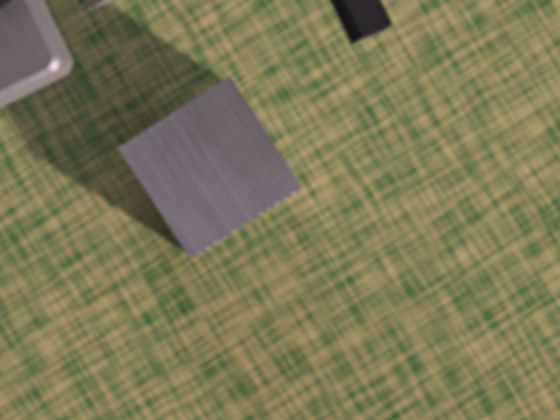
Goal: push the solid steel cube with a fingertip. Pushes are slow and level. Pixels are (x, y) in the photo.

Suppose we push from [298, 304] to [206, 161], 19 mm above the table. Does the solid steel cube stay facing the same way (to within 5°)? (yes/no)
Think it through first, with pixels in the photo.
In the photo, it goes mostly up.
The center of mass is at [211, 169].
The push's line passes through the center of mass.
Pushing up, through the center of mass, slides it with almost no turn.
Answer: yes
